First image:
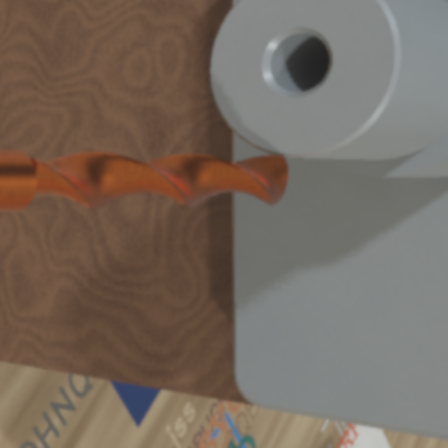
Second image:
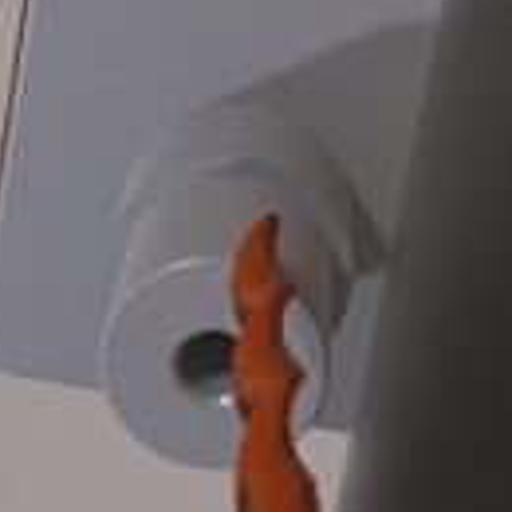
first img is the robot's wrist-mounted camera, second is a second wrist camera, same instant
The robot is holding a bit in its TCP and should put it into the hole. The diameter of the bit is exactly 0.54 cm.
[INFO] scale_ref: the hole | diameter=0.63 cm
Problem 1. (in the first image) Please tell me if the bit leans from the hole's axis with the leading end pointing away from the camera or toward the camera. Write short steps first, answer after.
Leading end at (276, 180)
30 mm back along its center line: (80, 180)
If it were straight, that would be at (101, 180)
The difference has a component of 20.8 px away from the camera
At about 9.23 px/mm, that's 20.8 / 9.23 = 2.3 mm
Its back end leans asin(2.3 / 30) = 4° that way, so its leading end points toward the camera
Final answer: Toward
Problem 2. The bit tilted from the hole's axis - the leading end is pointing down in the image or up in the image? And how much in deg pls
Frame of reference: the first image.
Up, 1°
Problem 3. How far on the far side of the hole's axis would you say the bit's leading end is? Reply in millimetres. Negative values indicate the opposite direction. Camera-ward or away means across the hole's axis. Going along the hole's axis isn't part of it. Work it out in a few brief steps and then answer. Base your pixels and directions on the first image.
The first image: leading end at (276, 180), hole at (296, 62)
The second image: leading end at (262, 240), hole at (214, 367)
Let g be the gap along the axis, d the offset away from the first image's camera, and s the offset downward in the first image
s ≈ 12.6 mm
In the first image it looks -0.5 mm out along the axis: 0.47 g + 0.88 d - 0.09 s = -0.5
In the second image it looks 2.4 mm across the axis (right is positive): 0.99 d + 0.14 s = 2.4
Solving: g = 0.1 mm, d = 0.6 mm
Final answer: 0.6
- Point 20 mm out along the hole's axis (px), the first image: (186, 48)
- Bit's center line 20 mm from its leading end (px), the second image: (269, 360)
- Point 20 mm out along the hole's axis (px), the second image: (193, 501)
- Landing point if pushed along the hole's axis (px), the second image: (262, 239)
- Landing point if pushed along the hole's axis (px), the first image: (278, 180)
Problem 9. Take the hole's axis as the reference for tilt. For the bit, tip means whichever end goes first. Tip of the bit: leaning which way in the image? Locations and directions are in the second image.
Left
